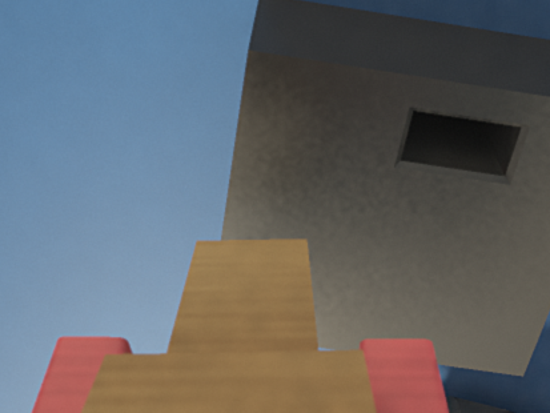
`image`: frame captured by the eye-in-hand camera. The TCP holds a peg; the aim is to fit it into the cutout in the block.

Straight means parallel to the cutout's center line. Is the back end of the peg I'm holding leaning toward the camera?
Yes.
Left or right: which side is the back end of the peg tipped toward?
Right
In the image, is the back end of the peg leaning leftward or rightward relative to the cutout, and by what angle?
Rightward, 4.1°
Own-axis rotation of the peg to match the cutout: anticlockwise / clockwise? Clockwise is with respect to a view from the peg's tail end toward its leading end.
Clockwise
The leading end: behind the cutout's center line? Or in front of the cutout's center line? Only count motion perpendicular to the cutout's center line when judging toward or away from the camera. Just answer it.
Behind
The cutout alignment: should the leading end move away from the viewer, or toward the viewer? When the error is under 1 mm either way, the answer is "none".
Toward
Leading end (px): (252, 265)
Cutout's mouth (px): (461, 146)
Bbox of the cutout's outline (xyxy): [400, 112, 523, 179]
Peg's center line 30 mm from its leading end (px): (244, 368)
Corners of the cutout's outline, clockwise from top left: (414, 112), (523, 129), (506, 179), (400, 163)
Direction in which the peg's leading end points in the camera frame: [-0.01, -0.20, 0.98]
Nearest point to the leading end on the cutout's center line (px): (476, 184)
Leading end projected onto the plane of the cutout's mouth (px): (257, 222)
